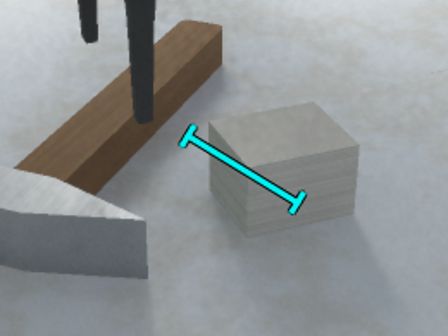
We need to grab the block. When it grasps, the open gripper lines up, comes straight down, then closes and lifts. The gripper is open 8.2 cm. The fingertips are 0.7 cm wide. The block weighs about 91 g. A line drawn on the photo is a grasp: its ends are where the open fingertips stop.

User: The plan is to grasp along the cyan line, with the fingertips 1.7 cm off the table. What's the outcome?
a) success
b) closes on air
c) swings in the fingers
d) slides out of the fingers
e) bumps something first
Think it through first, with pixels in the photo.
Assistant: Open fingertips: [187, 136] and [297, 202]
Way in: clear.
The fingers overlap it by 2.1 cm from their tips.
Width at the pads: 5.2 cm
Once gripped, the pads press on it about 15° from head-on.
Weight: about 91 g
Center of mass: [281, 167], 1.3 cm horizontally from the middle of where it's gripped
The pads can hold that.
Answer: a
